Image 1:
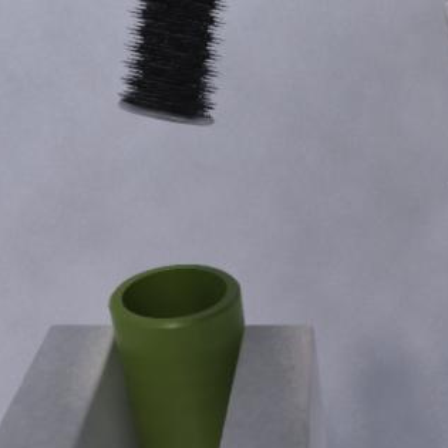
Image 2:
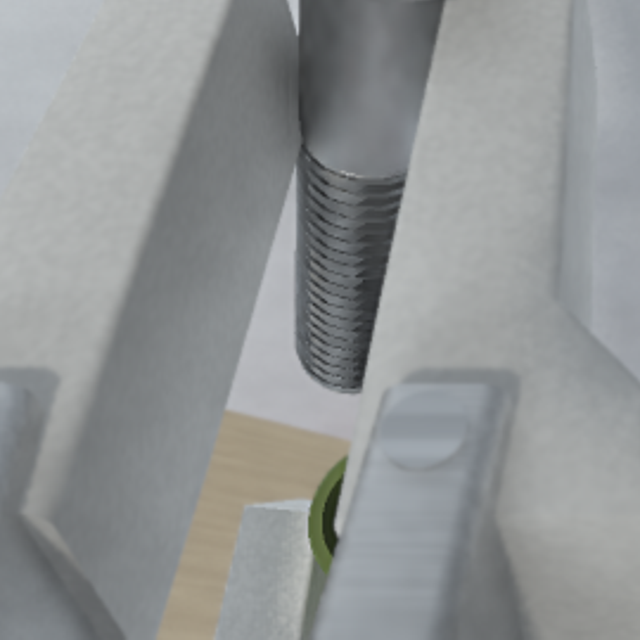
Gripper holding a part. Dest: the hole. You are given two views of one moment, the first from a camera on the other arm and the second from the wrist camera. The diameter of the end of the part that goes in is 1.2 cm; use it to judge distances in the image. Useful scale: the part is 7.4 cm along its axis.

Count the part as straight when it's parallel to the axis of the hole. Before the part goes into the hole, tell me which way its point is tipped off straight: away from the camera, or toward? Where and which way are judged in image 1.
Toward
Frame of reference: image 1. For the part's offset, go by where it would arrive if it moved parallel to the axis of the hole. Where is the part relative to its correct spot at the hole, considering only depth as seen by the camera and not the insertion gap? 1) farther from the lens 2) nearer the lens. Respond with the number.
1
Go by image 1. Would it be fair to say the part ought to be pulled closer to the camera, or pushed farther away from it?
pulled
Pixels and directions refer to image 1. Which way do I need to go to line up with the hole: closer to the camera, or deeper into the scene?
Closer to the camera.
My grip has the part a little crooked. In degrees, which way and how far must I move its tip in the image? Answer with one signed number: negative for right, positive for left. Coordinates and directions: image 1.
-16°
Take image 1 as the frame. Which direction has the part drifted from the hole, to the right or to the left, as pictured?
It has drifted to the right.
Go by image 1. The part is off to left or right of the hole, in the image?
Right
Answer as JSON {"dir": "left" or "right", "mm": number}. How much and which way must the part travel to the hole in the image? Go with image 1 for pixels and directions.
{"dir": "left", "mm": 2.4}
